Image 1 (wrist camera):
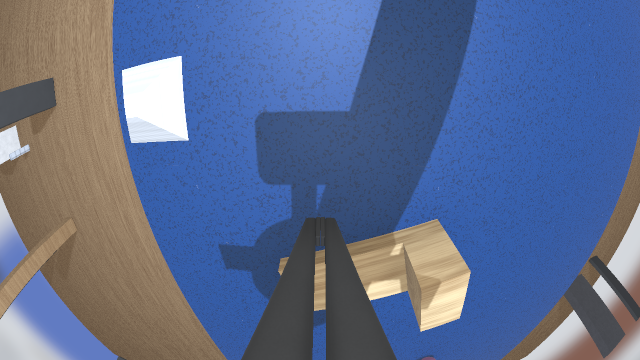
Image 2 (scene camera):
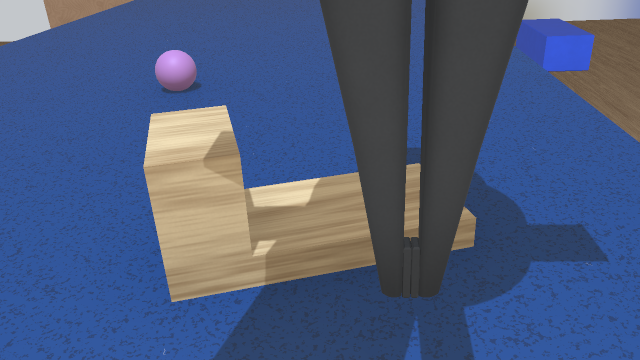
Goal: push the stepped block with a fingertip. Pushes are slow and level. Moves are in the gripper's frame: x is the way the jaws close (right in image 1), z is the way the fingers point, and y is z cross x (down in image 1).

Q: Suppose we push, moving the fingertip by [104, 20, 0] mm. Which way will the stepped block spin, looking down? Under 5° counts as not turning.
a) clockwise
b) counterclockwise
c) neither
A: a
